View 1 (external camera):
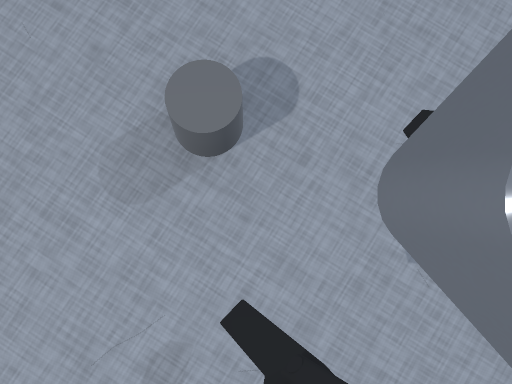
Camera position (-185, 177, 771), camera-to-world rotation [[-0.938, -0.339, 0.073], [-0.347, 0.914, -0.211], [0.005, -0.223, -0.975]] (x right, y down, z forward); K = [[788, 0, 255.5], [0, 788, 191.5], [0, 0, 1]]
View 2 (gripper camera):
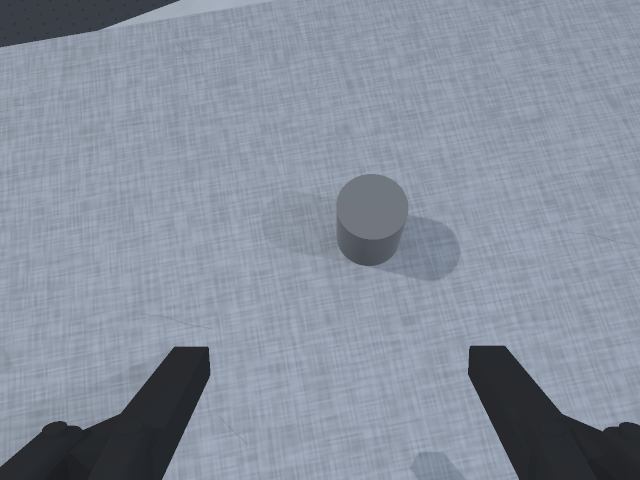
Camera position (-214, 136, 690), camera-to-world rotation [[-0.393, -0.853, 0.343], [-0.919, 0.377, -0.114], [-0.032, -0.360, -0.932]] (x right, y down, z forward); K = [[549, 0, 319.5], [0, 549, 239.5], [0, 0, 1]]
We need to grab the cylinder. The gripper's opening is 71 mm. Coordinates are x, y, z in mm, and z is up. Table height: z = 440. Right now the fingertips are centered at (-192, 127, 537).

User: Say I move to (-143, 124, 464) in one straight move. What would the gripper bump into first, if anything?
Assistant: Nothing

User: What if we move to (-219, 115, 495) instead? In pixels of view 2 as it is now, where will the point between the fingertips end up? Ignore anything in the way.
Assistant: (403, 440)

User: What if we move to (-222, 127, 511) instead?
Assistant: (378, 467)

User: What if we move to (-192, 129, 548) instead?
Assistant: (331, 357)

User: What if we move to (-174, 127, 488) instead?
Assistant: (318, 336)
